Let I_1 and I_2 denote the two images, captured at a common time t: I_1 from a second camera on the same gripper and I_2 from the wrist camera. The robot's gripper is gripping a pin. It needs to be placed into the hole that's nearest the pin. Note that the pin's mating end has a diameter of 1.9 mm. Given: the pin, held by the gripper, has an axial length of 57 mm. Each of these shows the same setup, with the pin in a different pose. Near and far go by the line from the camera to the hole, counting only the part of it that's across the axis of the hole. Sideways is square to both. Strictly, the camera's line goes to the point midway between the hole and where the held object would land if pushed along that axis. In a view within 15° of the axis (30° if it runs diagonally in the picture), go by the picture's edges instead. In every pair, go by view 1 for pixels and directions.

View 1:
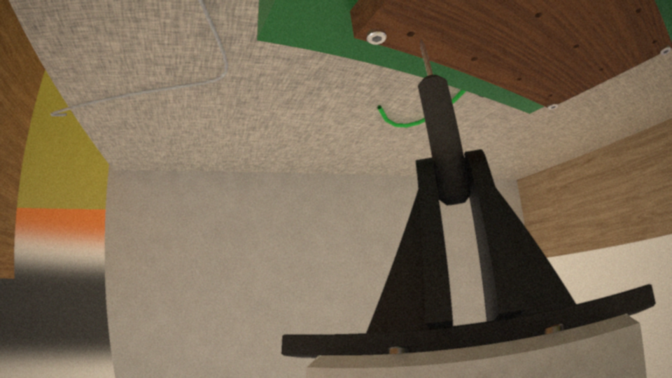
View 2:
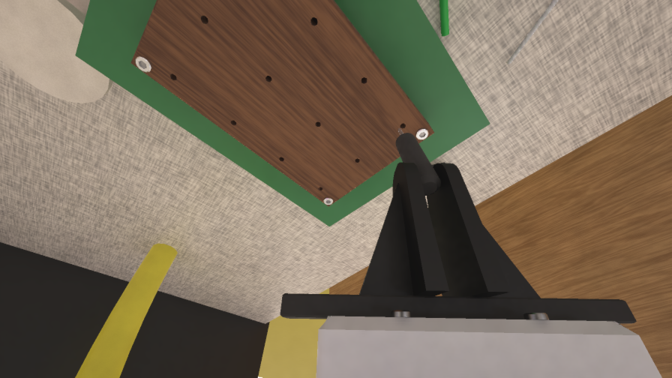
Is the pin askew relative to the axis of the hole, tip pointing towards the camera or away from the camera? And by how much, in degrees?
4 deg towards
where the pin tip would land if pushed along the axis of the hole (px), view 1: (419, 32)
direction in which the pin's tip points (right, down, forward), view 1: [-0.11, -0.98, 0.17]

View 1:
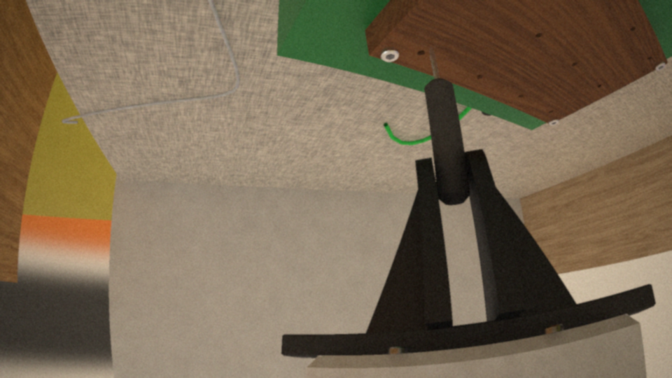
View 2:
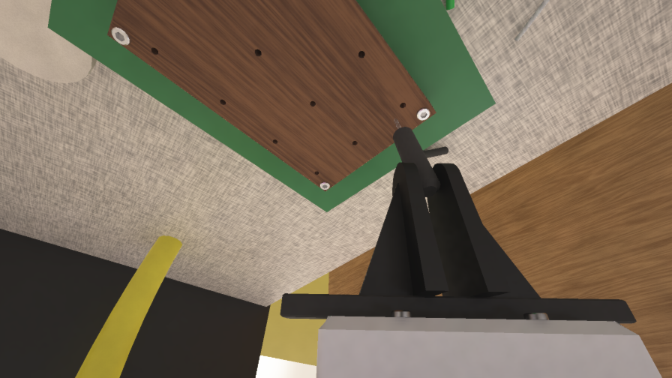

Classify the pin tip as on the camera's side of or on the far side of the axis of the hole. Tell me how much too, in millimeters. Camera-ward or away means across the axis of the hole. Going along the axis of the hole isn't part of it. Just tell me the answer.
5.8 mm to the camera's side

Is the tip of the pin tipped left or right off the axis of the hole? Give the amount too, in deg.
3 deg right
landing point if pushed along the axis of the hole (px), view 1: (429, 41)
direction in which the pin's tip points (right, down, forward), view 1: [-0.01, -0.96, 0.27]

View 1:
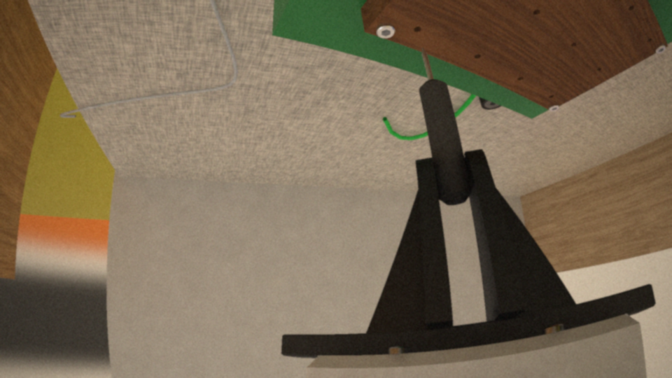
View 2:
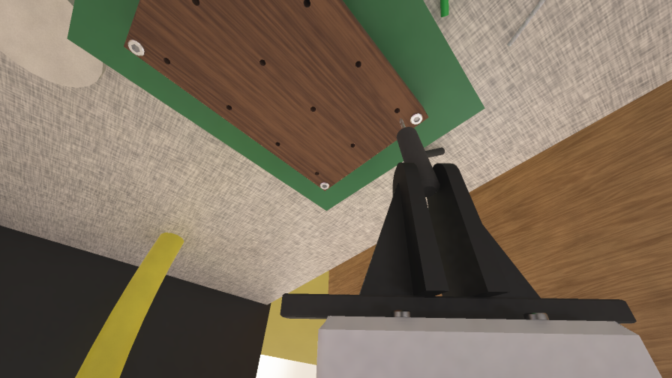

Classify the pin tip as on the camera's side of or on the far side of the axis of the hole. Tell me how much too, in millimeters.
0.1 mm to the far side

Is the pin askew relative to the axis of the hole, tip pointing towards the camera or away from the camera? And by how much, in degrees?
0 deg

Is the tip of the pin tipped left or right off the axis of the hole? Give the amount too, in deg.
0 deg
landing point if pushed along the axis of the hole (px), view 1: (417, 29)
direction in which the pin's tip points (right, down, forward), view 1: [-0.07, -0.95, 0.29]
